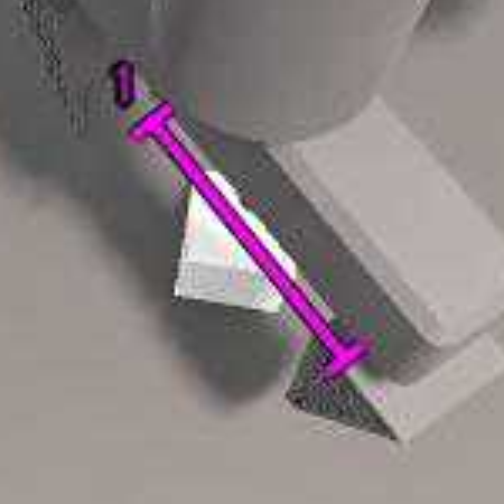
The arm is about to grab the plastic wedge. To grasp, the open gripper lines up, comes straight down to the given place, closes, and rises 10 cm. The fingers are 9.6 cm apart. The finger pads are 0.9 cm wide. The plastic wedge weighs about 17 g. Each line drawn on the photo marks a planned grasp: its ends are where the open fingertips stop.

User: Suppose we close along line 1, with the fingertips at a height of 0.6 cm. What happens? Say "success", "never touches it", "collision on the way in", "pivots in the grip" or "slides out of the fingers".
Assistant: slides out of the fingers
